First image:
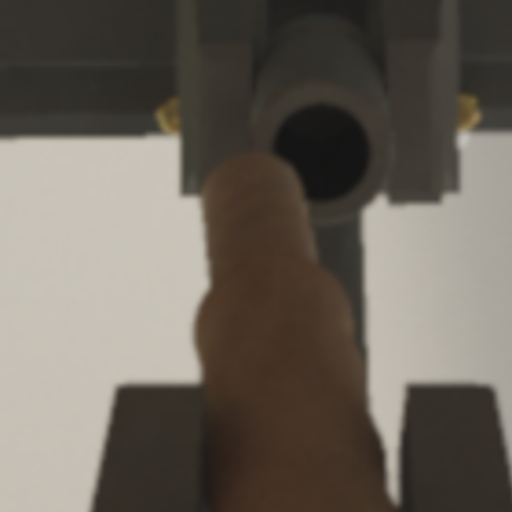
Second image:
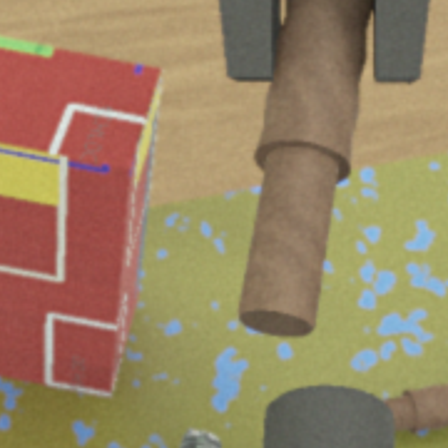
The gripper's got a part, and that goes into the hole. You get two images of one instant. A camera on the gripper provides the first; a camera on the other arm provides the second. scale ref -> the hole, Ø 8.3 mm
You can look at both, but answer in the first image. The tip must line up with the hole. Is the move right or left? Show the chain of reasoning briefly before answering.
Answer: Tip at [251, 198], hole at [321, 152]
Gap along the axis ≈ 8.5 mm
Pushed straight in, it lands at [254, 164]
Its miss has a component of 65.9 px left
Scale that way ≈ 12.08 px/mm
Offset = 65.9 / 12.08 = 5.5 mm
Answer: right
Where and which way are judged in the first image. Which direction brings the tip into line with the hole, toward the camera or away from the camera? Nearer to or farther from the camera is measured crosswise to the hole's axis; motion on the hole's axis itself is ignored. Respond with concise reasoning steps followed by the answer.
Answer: The first image: tip at [251, 198], hole at [321, 152]
The second image: tip at [275, 324], hole at [329, 412]
Let g be the gap along the axis, d the offset away from the first image's camera, and s the offset to the right in the first image
s ≈ -5.5 mm
In the first image it looks 3.2 mm out along the axis: 0.28 g + 0.96 d + 0.07 s = 3.2
In the second image it looks 8.1 mm out along the axis: 0.91 g + 0.42 d + 0.02 s = 8.1
Solving: g = 8.4 mm, d = 1.3 mm
Answer: toward
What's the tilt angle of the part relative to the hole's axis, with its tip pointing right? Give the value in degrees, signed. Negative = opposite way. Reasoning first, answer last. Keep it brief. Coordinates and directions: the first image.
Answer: Tip at [251, 198]
30 mm back along its center line: [291, 445]
If it were straight, that would be at [233, 362]
The difference has a component of 62.2 px right
At about 16.93 px/mm, that's 62.2 / 16.93 = 3.7 mm
Its back end leans asin(3.7 / 30) = 7° that way, so its tip points left
Answer: -7
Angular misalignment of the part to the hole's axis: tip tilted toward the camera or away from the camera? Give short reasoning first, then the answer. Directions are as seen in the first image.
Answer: Tip at [251, 198]
30 mm back along its center line: [291, 445]
If it were straight, that would be at [233, 362]
The difference has a component of 85.2 px away from the camera
At about 16.98 px/mm, that's 85.2 / 16.98 = 5.0 mm
Its back end leans asin(5.0 / 30) = 10° that way, so its tip points toward the camera
Answer: toward
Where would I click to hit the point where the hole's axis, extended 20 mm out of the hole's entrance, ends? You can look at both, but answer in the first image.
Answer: [323, 236]
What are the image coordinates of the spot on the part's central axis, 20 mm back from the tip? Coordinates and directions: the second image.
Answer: [305, 146]
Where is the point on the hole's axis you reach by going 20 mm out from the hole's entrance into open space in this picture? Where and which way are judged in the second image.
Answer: [333, 232]
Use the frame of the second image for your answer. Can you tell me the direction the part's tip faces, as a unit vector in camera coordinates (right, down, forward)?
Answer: [-0.14, 0.81, -0.57]
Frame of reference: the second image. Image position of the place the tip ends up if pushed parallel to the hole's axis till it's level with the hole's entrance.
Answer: [270, 406]
